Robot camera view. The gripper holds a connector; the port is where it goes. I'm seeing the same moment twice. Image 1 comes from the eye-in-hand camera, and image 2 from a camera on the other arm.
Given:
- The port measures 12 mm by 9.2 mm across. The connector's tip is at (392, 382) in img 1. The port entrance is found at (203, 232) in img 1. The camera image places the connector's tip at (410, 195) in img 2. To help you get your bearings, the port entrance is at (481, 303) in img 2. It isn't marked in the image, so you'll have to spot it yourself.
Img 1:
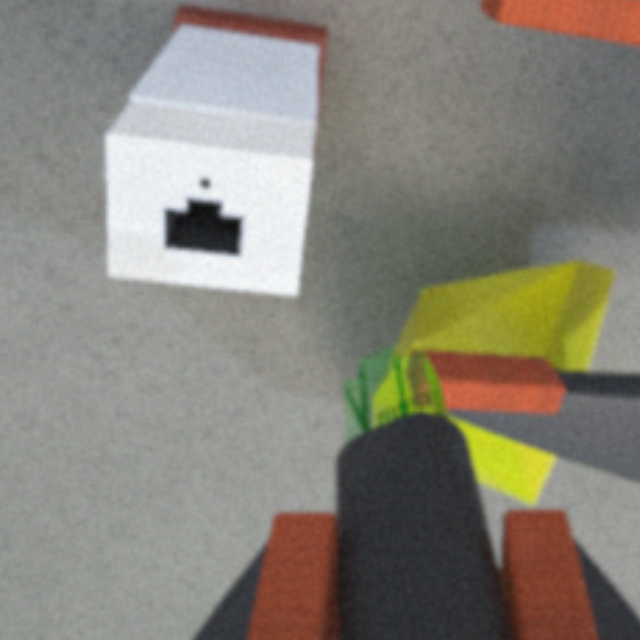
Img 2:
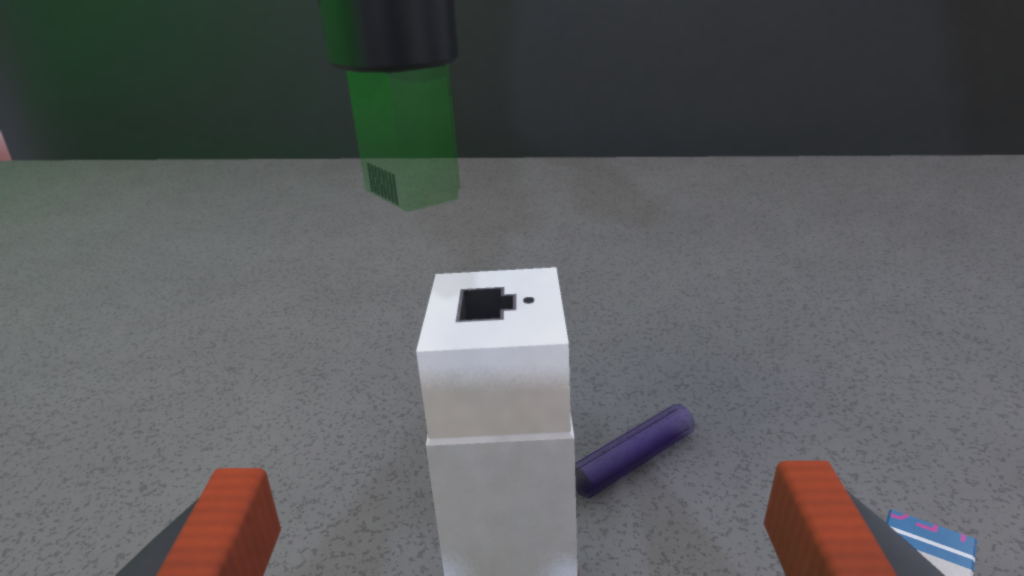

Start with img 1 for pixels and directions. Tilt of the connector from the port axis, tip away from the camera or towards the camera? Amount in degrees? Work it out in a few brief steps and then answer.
Tip at (392, 382)
30 mm back along its center line: (414, 553)
If it were straight, that would be at (414, 553)
The difference has a component of 0.0 px towards the camera
At about 6.95 px/mm, that's 0.0 / 6.95 = 0.0 mm
Its rear end leans asin(0.0 / 30) = 0° that way
Answer: 0 degrees
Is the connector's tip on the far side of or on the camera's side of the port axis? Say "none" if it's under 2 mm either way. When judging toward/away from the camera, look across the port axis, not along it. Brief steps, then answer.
Img 1: tip at (392, 382), port at (203, 232)
Img 2: tip at (410, 195), port at (481, 303)
Let g be the gap along the axis, d the offset away from img 1's camera, and s the offset to the right in img 1
s ≈ 28.9 mm
In img 1 it looks 12.0 mm out along the axis: 0.45 g + 0.87 d - 0.22 s = 12.0
In img 2 it looks 13.6 mm out along the axis: 0.9 g + 0.02 d - 0.44 s = 13.6
Solving: g = 29.1 mm, d = 6.0 mm
Answer: far side
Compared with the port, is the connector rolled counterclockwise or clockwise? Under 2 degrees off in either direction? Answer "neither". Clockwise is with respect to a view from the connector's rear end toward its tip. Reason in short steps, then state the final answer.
Across its tip, its midline runs from (354, 398) to (431, 365)
Matched to the port, that would run from (350, 378) to (434, 385)
So it's rolled about 34° counterclockwise
Answer: counterclockwise
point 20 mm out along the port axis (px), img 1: (184, 295)
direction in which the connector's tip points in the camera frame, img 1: [-0.09, -0.50, 0.86]
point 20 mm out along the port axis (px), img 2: (471, 195)
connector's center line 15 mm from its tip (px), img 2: (393, 63)
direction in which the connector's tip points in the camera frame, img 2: [0.06, 0.90, 0.42]
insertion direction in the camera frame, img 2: [0.06, 0.90, 0.42]
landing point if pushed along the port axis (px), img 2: (436, 399)
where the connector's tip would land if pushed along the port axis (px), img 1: (379, 279)
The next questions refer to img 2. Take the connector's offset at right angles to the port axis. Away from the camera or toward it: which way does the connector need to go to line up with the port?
away
